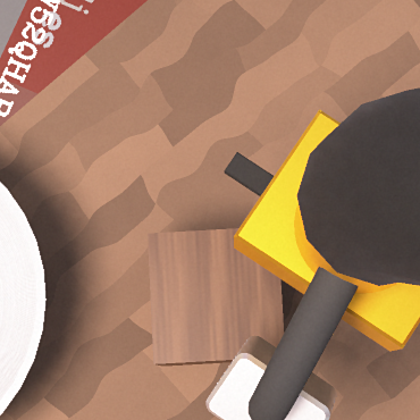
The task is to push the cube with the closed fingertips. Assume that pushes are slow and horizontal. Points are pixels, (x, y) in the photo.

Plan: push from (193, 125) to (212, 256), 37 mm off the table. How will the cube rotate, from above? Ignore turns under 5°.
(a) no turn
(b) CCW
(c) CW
a
